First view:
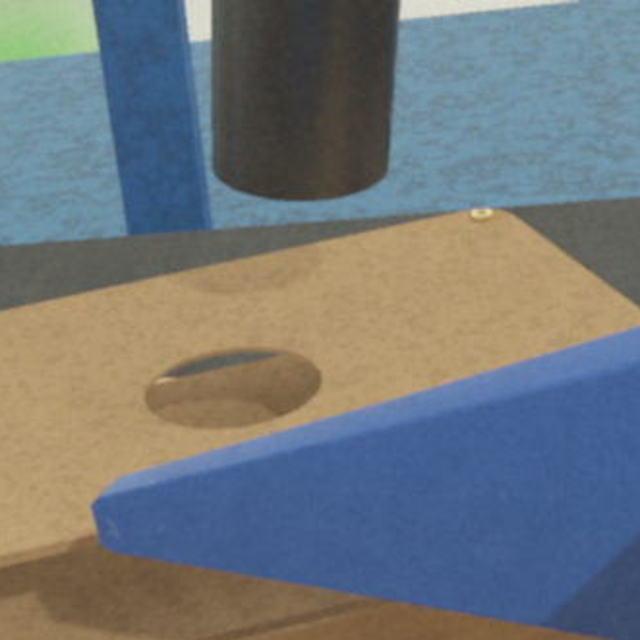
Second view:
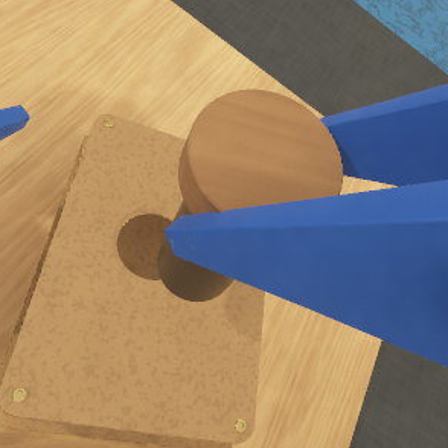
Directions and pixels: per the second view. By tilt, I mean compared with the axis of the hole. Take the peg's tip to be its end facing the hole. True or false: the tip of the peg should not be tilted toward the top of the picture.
True
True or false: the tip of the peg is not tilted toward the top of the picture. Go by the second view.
False
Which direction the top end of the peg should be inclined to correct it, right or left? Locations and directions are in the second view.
It should be inclined to the right.
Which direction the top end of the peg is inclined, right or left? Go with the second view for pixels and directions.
It is inclined to the left.
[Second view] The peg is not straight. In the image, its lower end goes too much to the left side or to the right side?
right
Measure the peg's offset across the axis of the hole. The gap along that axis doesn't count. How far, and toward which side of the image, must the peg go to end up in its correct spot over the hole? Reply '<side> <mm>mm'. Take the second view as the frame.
left 9.3mm
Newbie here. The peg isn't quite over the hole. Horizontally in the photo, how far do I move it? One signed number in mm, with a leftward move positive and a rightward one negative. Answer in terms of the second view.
+9.3 mm
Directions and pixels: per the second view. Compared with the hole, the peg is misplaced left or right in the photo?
Right
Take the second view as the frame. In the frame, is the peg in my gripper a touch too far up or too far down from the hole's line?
down
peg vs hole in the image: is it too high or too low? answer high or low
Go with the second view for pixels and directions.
low
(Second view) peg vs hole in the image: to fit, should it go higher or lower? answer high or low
high
